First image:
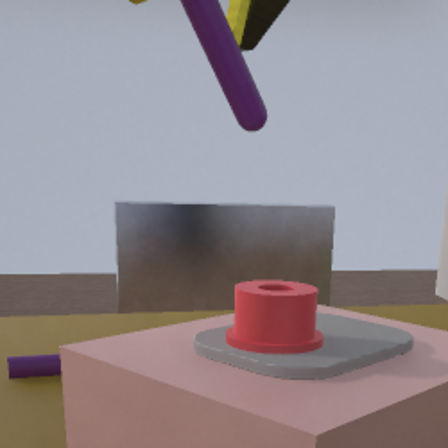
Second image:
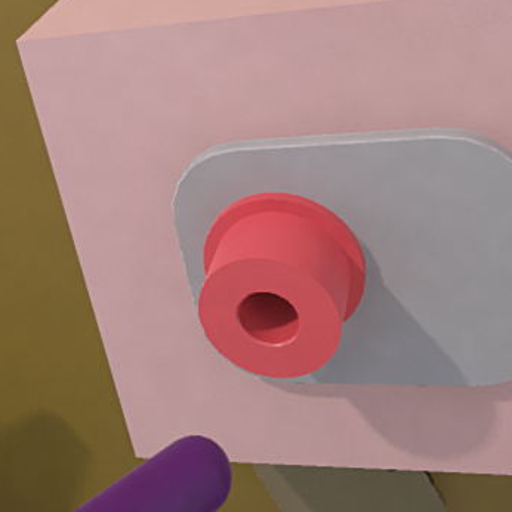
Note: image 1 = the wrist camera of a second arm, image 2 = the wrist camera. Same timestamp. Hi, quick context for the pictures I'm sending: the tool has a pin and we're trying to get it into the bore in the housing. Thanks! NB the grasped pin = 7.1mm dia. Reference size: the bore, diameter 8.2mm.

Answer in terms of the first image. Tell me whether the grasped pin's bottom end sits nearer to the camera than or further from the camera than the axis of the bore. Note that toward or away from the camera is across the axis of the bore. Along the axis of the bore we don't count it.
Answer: Further

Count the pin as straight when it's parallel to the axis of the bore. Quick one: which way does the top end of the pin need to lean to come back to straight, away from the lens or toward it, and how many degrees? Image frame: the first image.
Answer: Away from the lens, 17°

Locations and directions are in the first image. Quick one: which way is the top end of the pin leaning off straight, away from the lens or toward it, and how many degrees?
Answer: Toward the lens, 17°
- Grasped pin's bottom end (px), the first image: (258, 129)
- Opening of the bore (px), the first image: (276, 287)
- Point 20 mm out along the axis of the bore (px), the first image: (279, 196)
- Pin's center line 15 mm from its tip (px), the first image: (227, 63)
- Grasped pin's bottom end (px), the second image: (220, 457)
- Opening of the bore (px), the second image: (268, 319)
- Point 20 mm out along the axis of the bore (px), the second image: (235, 433)
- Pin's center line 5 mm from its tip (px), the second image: (183, 484)
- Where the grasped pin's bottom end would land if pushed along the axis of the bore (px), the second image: (281, 252)
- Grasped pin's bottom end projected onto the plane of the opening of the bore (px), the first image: (255, 279)

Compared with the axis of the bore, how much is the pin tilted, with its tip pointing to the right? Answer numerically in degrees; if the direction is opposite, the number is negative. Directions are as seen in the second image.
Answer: +31

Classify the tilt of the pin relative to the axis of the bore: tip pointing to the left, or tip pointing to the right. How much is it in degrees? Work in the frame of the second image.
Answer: Right, 31 degrees
